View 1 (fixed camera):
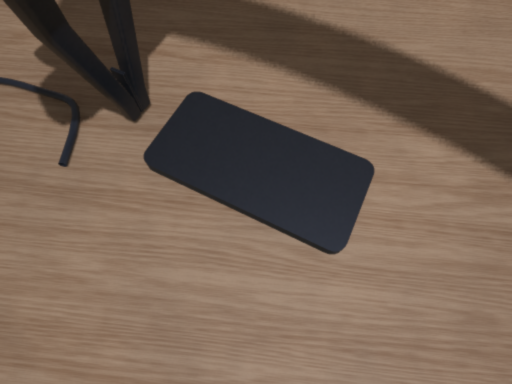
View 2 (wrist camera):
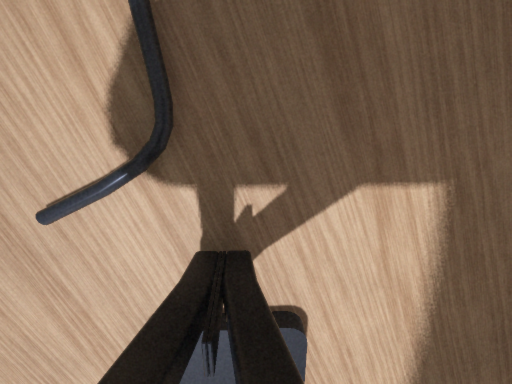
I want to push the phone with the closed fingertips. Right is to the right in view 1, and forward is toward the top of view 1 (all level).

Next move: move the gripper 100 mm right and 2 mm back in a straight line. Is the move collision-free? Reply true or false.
false
